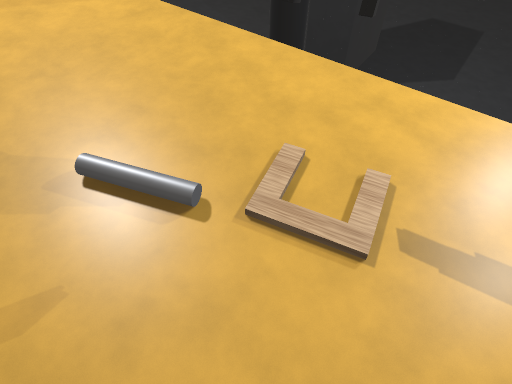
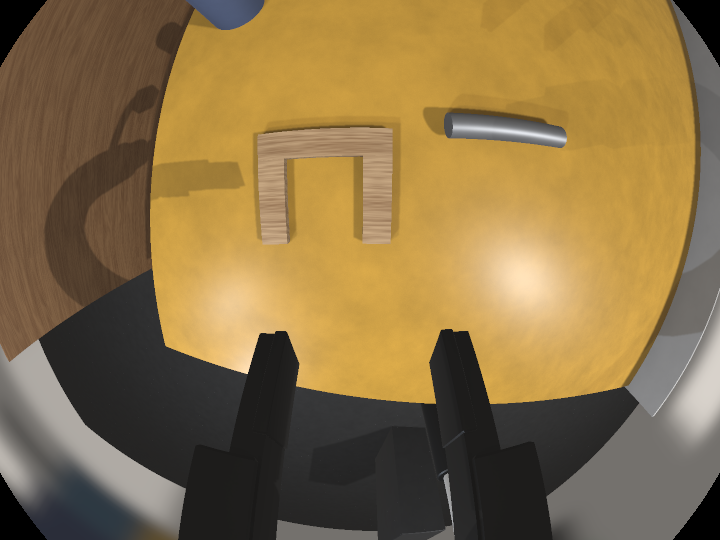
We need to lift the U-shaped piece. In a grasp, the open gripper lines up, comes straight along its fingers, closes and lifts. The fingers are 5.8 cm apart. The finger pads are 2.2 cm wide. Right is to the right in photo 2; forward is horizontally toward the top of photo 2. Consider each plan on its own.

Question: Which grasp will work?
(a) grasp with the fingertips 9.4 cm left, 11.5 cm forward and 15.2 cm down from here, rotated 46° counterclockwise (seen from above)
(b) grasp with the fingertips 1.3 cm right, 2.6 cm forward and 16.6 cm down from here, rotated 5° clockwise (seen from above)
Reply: (b)
